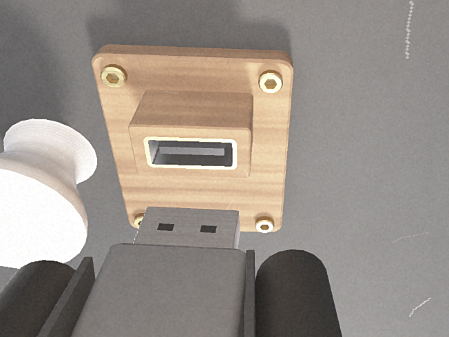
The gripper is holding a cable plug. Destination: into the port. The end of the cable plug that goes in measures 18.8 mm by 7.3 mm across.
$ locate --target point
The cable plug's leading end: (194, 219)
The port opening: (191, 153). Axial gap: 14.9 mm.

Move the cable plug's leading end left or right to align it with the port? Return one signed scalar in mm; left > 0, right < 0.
+4
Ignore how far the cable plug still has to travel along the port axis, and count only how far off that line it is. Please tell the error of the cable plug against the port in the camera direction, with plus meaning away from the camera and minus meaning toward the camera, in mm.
+3 mm
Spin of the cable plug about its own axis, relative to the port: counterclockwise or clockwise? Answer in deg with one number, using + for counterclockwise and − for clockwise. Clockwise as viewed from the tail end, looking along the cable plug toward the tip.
+2
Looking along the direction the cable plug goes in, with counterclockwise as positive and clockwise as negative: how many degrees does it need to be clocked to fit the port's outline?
-2°
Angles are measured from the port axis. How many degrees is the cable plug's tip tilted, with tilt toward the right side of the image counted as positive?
3°
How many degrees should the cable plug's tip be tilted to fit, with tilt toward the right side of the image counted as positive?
-3°
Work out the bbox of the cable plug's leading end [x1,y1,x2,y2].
[146, 205, 240, 232]
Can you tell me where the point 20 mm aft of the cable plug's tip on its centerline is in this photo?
(167, 320)
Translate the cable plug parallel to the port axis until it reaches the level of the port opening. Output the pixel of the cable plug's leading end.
(205, 166)
